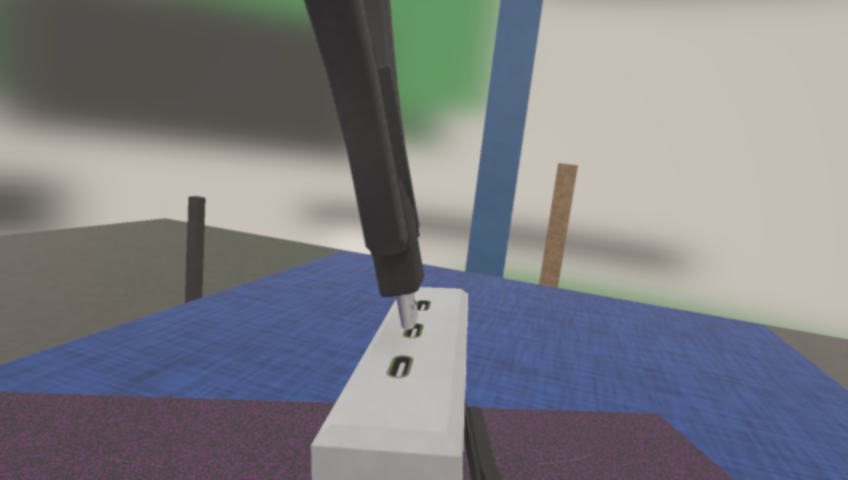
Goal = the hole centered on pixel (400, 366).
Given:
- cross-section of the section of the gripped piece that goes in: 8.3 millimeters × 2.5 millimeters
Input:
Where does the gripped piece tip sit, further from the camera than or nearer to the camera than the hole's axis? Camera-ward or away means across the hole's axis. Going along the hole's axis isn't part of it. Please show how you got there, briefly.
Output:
Tip at [410, 322], hole at [400, 366]
Gap along the axis ≈ 5.1 mm
Pushed straight in, it lands at [410, 348]
Its miss has a component of 17.8 px further from the camera
Scale that way ≈ 2.15 px/mm
Offset = 17.8 / 2.15 = 8.3 mm
Answer: Further
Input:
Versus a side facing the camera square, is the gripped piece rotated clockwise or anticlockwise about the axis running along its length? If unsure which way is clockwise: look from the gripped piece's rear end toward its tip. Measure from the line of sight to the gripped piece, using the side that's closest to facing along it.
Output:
Clockwise
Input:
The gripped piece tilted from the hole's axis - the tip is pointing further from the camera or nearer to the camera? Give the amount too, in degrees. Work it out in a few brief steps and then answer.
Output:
If it were straight, the gripped piece would be seen about 72° from end-on
It's seen about 73° from end-on
Its rear end leans 73 - 72 = 1° further from the camera, so its tip points nearer to the camera
Answer: Nearer, 1°
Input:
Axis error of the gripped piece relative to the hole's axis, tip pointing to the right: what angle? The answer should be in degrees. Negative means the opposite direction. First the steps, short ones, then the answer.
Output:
Tip at [410, 322]
10 mm back along its center line: [401, 271]
If it were straight, that would be at [411, 270]
The difference has a component of 10.1 px to the left
At about 5.36 px/mm, that's 10.1 / 5.36 = 1.9 mm
Its rear end leans asin(1.9 / 10) = 11° that way, so its tip points to the right
Answer: +11
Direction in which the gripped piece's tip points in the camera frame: [0.17, 0.98, 0.13]
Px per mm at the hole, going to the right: 5.8
